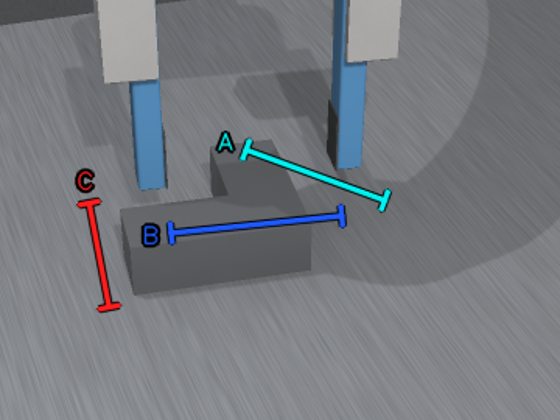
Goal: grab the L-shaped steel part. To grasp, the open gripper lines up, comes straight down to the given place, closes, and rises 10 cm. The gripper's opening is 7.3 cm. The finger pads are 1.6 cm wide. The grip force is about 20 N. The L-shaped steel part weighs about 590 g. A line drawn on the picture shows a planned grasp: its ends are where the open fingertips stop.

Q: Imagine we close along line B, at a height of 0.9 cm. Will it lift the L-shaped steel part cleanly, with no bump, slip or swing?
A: No
